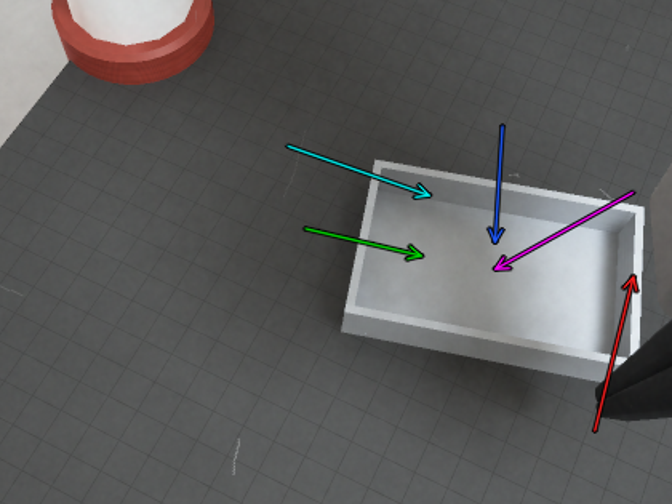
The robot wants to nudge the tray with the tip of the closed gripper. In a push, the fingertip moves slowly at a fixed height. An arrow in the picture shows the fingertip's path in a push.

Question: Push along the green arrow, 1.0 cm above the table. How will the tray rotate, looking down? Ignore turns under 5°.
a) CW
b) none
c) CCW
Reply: b
